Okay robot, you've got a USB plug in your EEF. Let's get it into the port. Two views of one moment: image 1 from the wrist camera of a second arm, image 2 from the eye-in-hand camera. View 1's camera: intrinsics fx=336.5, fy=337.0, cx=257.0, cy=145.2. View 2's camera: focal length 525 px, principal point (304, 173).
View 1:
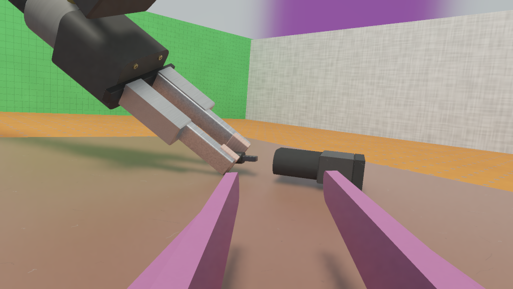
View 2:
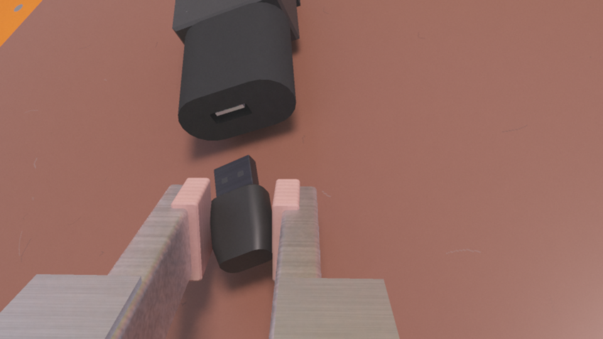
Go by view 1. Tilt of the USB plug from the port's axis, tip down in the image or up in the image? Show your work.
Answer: Tip at (256, 158)
10 mm back along its center line: (245, 158)
If it were straight, that would be at (246, 157)
The difference has a component of 0.5 px down in the image
At about 1.11 px/mm, that's 0.5 / 1.11 = 0.5 mm
Its rear end leans asin(0.5 / 10) = 3° that way, so its tip points up in the image
=> up

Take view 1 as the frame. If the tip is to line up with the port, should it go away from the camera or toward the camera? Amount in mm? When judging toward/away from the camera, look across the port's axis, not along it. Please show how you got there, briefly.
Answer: View 1: tip at (256, 158), port at (278, 160)
View 2: tip at (234, 165), port at (231, 113)
Let g be the gap along the axis, d the offset away from view 1's camera, and s the offset downward in view 1
s ≈ 1.3 mm
In view 1 it looks 19.4 mm out along the axis: 0.98 g - 0.2 d = 19.4
In view 2 it looks 1.3 mm across the axis (right is positive): -0.8 d + 0.6 s = 1.3
Solving: g = 19.7 mm, d = -0.6 mm
=> away, 0.6 mm

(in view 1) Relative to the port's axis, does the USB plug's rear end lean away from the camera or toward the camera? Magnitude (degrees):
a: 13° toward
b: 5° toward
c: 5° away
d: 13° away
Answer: b

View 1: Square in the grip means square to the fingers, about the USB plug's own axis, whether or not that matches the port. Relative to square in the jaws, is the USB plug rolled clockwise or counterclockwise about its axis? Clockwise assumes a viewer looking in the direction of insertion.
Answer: counterclockwise
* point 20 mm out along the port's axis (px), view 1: (256, 157)
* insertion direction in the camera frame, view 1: [0.96, 0.11, -0.27]
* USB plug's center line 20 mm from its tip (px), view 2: (241, 222)
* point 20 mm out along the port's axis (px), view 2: (230, 164)
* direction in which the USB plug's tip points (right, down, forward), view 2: [-0.18, -0.80, 0.57]
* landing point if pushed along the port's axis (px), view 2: (235, 115)
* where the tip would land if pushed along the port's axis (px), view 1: (278, 161)

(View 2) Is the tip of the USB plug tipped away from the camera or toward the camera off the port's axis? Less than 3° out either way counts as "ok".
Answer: ok
